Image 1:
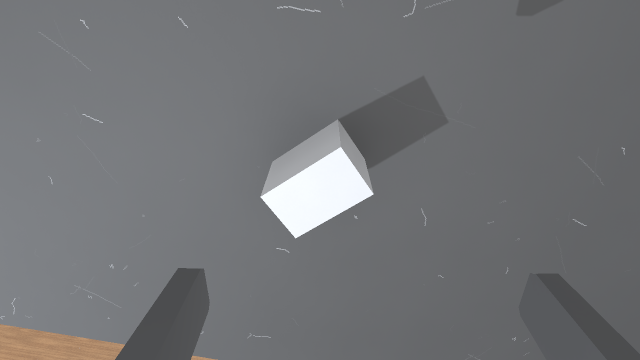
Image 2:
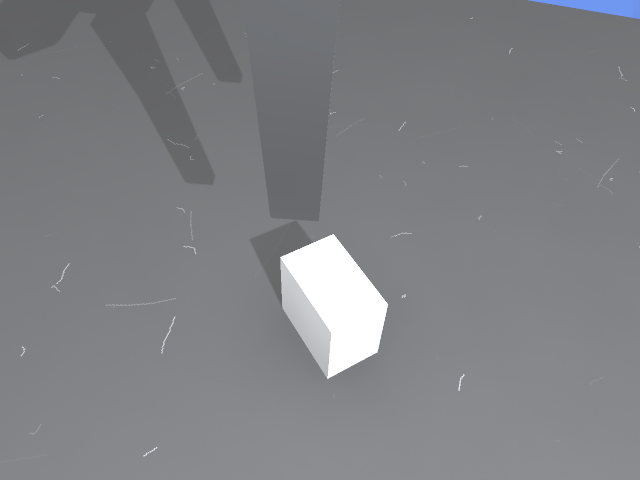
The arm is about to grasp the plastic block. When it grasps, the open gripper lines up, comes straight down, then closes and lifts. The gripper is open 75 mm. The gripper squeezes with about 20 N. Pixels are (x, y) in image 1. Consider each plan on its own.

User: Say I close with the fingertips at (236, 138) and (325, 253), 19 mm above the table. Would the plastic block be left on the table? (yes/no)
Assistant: no

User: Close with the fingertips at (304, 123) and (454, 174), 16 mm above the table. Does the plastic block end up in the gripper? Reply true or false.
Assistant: false

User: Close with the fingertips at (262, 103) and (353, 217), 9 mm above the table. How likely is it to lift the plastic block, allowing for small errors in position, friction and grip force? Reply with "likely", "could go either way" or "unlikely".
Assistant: likely

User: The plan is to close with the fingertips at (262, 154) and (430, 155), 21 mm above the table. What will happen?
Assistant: It slips out as the fingers close.

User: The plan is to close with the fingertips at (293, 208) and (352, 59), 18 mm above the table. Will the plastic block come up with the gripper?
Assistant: No

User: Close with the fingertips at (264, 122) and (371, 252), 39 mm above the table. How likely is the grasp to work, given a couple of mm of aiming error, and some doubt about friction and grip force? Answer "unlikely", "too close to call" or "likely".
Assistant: too close to call

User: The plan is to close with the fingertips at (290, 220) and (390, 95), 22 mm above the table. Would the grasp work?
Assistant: Yes.

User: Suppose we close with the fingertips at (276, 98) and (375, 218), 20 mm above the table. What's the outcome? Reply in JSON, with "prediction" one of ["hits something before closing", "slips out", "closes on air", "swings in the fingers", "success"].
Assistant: {"prediction": "success"}

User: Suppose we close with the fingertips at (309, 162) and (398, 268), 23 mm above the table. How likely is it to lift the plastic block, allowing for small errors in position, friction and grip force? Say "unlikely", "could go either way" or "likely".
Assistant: unlikely
